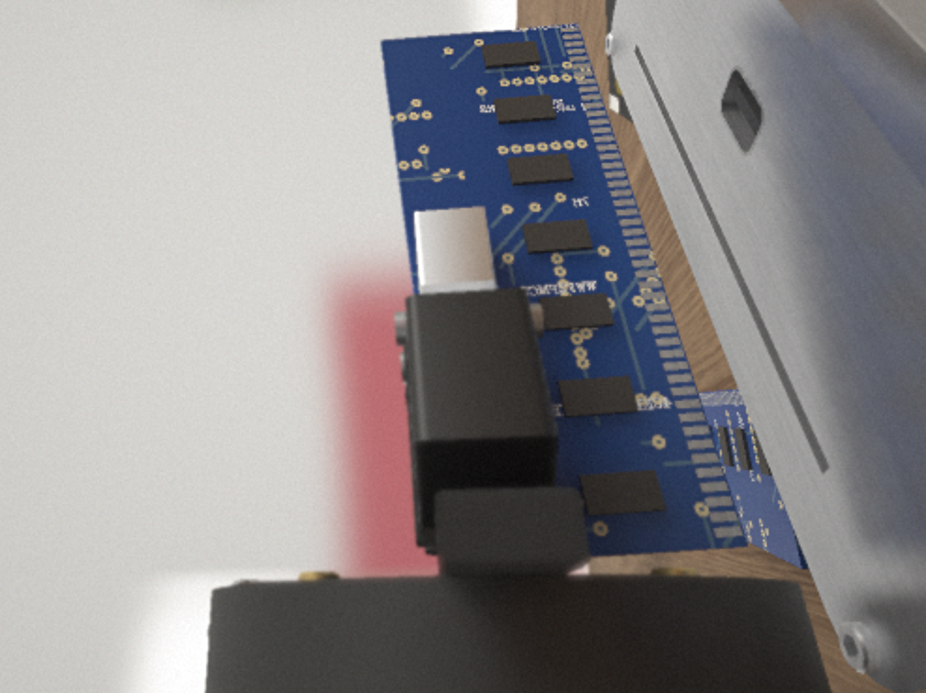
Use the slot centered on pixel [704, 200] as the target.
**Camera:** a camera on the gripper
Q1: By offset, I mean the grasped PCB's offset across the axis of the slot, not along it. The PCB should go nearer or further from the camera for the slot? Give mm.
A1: Further, 5 mm.

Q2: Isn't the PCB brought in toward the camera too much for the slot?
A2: Yes

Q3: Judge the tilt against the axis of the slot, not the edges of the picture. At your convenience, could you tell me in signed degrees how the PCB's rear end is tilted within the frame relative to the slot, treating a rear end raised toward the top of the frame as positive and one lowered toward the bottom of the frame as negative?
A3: -2°

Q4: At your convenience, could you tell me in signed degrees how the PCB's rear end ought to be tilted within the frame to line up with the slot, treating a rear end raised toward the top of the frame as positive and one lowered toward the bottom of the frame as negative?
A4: +2°

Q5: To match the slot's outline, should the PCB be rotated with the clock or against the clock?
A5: against

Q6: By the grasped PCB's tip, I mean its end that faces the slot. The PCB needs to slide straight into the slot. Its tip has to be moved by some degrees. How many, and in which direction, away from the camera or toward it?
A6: 6 degrees, toward the camera.

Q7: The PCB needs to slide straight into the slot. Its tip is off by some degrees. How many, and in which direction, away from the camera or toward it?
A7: 6 degrees, away from the camera.

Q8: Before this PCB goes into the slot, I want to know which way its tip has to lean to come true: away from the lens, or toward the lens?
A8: Toward the lens

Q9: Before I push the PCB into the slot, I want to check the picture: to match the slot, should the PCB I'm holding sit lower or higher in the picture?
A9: higher
